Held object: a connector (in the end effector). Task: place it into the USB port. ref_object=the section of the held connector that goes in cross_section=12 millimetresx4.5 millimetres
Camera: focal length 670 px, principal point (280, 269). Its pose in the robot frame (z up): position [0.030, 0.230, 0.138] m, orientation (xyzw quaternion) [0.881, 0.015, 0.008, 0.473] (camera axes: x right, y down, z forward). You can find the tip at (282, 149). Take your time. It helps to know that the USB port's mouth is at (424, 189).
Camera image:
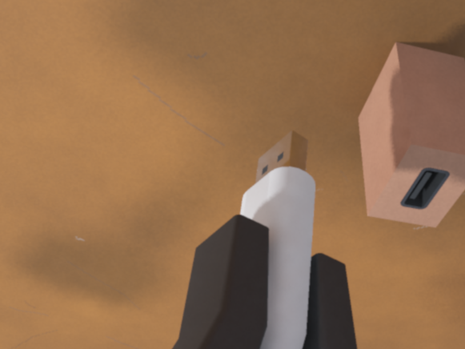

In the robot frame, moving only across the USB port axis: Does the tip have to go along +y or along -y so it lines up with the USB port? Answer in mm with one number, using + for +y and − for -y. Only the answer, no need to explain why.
-14.1

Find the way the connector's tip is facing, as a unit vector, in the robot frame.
[0.08, -0.02, -1.00]

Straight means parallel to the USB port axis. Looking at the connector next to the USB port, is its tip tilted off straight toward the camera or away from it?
Its tip is tilted off away from the camera.

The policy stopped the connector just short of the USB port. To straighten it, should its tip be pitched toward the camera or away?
Its tip should be pitched toward the camera.

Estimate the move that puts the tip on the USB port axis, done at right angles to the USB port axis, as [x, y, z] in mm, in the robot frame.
[34.1, -14.1, 0.0]

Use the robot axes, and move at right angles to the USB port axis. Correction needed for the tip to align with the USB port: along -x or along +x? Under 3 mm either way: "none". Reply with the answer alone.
+x

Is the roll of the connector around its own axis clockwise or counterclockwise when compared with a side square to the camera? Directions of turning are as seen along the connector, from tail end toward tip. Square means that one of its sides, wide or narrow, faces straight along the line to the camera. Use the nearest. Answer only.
Clockwise

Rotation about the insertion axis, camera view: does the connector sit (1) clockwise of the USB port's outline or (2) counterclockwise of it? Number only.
1

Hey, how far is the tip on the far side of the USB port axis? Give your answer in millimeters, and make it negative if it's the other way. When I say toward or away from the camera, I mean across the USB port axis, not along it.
-20.2

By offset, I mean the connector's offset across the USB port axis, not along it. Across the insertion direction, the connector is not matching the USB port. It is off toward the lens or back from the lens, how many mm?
Toward the lens, 20.2 mm.
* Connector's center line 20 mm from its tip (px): (275, 221)
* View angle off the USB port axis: 51°
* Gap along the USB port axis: 1.7 mm
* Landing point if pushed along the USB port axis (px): (282, 143)
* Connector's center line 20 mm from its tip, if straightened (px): (283, 222)
